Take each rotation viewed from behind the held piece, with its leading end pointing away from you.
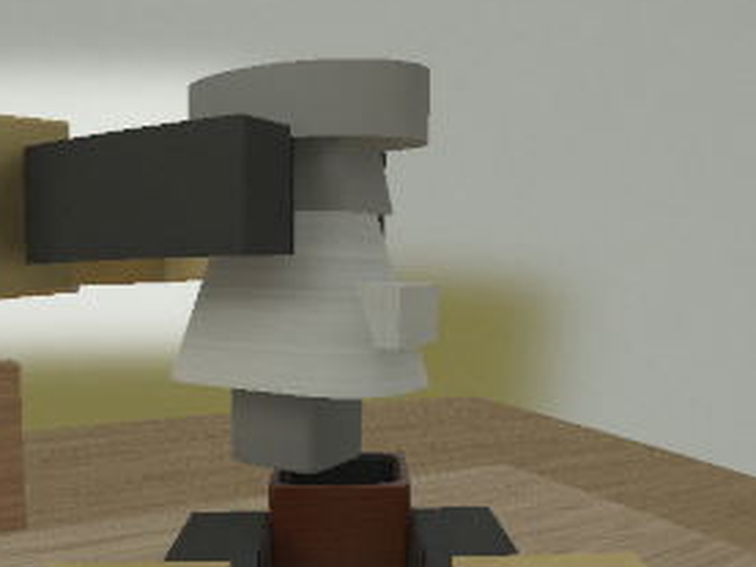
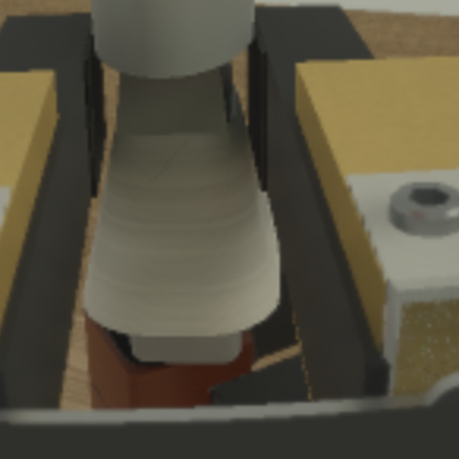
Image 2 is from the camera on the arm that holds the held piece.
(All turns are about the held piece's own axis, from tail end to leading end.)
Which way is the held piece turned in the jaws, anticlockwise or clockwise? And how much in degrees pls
clockwise, 5°
